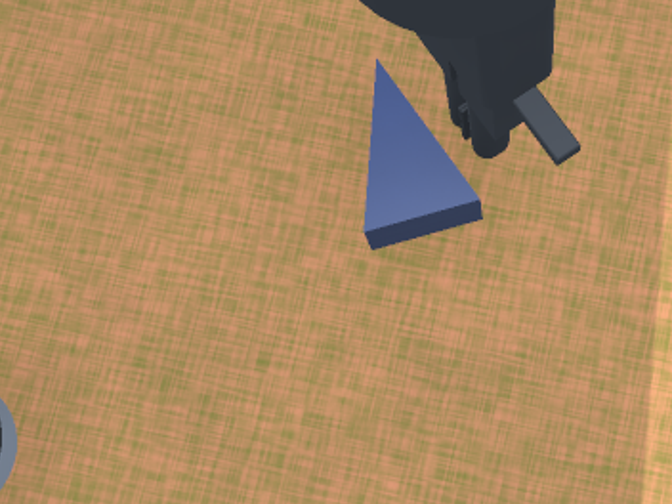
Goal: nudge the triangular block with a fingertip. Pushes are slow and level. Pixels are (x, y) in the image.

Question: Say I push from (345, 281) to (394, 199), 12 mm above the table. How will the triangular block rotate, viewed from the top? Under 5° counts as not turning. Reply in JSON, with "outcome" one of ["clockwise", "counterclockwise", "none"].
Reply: {"outcome": "none"}
